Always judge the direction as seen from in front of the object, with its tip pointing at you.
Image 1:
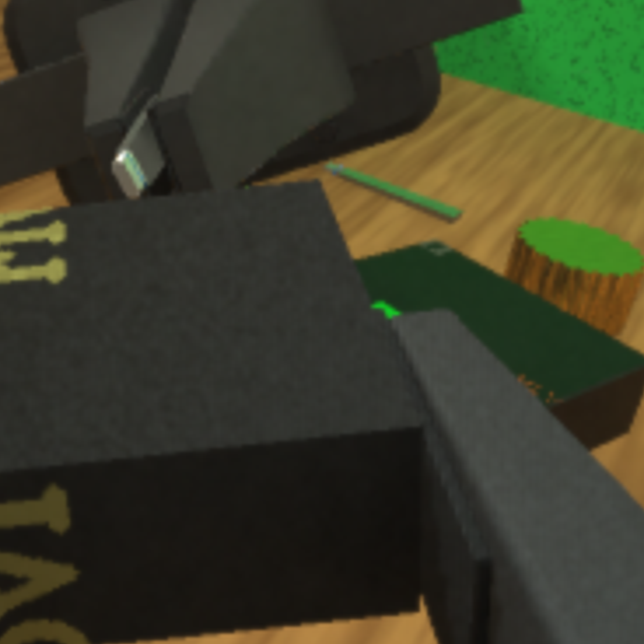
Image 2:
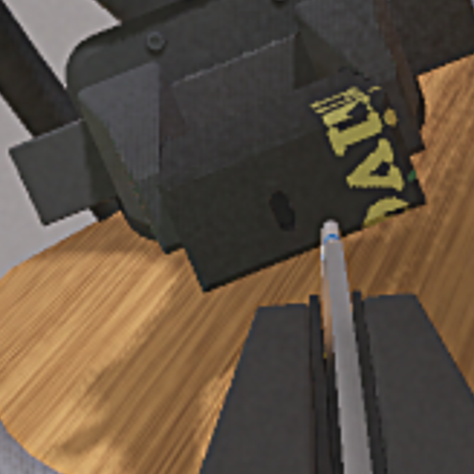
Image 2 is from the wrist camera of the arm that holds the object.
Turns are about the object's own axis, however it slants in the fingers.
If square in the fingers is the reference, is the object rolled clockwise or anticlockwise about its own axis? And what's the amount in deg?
9.1° anticlockwise

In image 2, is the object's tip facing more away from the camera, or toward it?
Away
